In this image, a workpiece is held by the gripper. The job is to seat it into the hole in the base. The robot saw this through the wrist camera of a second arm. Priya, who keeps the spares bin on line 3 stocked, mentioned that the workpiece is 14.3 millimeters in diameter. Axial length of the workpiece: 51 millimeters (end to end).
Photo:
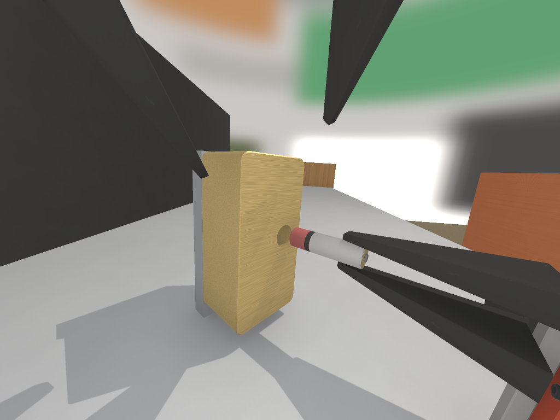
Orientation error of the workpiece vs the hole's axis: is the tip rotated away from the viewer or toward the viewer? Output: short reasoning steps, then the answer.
Tip at (294, 236)
50 mm back along its center line: (365, 257)
If it were straight, that would be at (362, 259)
The difference has a component of 1.8 px away from the viewer
At about 0.51 px/mm, that's 1.8 / 0.51 = 3.5 mm
Its rear end leans asin(3.5 / 50) = 4° that way, so its tip points toward the viewer
Answer: toward
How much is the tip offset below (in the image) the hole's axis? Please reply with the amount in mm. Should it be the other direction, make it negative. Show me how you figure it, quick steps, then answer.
Tip at (294, 236), hole at (284, 235)
Gap along the axis ≈ 4.9 mm
Pushed straight in, it lands at (289, 234)
Its miss has a component of 2.8 px toward the top of the picture
Scale that way ≈ 1.35 px/mm
Offset = 2.8 / 1.35 = 2.1 mm
Answer: -2.1
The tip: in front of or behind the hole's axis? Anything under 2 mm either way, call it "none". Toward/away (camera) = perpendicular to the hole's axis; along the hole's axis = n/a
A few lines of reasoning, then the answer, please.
Tip at (294, 236), hole at (284, 235)
Gap along the axis ≈ 4.9 mm
Pushed straight in, it lands at (289, 234)
Its miss has a component of 4.6 px away from the viewer
Scale that way ≈ 0.81 px/mm
Offset = 4.6 / 0.81 = 5.7 mm
Answer: behind
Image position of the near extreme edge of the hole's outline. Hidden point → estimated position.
(277, 233)
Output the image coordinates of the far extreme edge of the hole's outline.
(290, 237)
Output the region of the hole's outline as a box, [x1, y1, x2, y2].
[276, 224, 291, 246]
